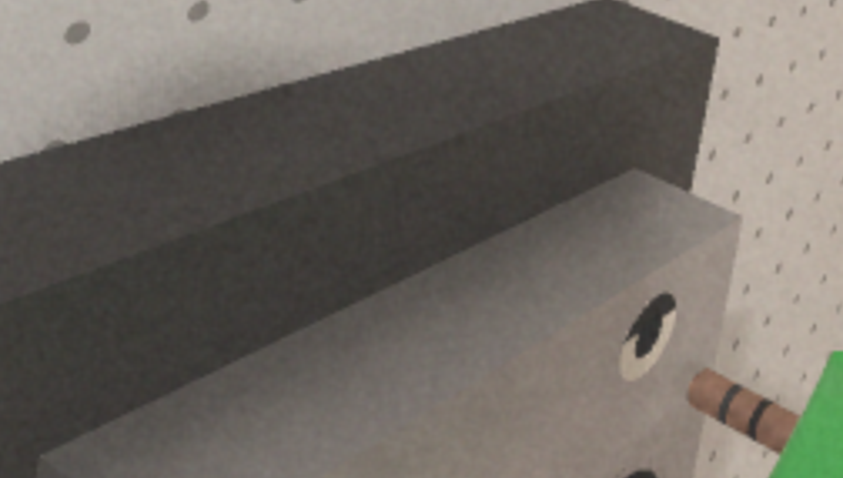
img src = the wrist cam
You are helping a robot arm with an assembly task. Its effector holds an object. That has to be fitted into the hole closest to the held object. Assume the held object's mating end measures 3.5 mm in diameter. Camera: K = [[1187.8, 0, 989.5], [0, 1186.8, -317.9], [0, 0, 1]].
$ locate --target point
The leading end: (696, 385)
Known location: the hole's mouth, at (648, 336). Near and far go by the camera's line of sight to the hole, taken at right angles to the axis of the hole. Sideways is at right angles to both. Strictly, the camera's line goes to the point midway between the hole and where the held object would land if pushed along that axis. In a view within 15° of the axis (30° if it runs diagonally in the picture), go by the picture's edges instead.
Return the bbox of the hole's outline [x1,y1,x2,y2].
[634, 314, 662, 358]
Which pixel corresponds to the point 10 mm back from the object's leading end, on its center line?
(777, 428)
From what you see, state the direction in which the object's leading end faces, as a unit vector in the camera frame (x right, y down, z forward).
[-0.89, -0.16, 0.43]
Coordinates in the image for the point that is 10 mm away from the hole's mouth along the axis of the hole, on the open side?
(729, 377)
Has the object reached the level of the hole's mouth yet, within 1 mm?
No
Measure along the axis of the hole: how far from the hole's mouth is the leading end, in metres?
0.0064 m
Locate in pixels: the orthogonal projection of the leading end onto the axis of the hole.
(699, 362)
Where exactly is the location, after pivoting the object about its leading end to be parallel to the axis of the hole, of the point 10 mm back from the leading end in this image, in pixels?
(779, 428)
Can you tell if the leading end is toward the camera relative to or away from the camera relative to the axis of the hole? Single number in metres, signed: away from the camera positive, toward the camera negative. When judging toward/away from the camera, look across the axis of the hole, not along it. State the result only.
0.0016
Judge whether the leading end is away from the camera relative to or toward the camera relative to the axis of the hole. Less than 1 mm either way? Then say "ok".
Away
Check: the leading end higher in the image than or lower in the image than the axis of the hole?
Lower
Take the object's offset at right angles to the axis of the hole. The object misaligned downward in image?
Yes
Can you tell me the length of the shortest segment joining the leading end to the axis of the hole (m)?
0.0024 m
